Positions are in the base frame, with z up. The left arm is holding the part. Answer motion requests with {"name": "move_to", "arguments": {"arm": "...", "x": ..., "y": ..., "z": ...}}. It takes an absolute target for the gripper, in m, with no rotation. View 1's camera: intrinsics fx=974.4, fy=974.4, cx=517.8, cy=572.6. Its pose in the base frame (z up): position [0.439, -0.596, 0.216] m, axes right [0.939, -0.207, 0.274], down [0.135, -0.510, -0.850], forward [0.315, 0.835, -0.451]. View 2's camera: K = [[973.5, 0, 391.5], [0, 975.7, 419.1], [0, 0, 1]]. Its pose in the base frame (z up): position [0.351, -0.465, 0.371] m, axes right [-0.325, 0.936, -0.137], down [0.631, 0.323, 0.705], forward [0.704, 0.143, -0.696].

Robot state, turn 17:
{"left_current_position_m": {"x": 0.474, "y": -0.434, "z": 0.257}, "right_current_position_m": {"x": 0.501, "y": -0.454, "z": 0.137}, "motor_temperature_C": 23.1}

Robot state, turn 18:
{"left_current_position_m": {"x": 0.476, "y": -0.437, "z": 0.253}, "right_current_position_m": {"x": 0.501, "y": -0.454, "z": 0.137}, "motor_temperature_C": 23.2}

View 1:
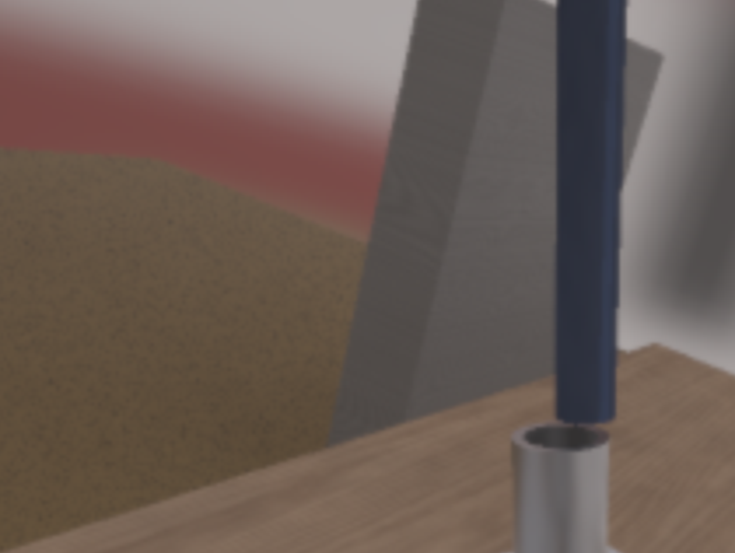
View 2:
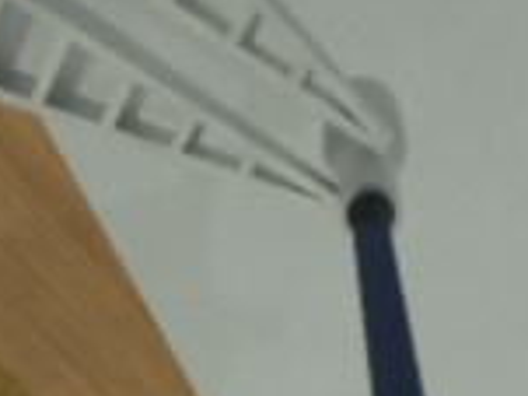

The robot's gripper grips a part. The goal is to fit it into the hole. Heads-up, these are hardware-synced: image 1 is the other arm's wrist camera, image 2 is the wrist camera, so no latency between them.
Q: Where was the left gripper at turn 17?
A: {"x": 0.474, "y": -0.434, "z": 0.257}
